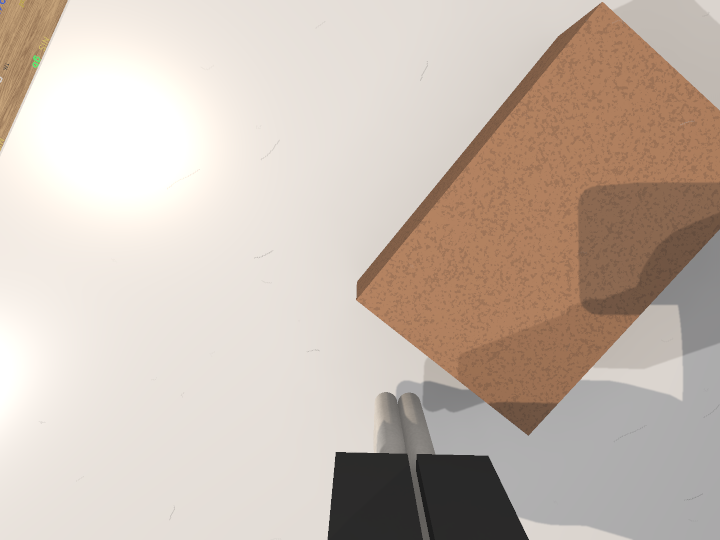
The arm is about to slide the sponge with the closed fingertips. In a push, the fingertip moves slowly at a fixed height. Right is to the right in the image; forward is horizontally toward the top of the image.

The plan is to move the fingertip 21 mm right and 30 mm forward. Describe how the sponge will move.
It slides along with almost no turn.

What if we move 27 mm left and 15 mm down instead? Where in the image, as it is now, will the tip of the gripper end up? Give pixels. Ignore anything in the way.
(319, 403)

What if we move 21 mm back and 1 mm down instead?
(395, 477)
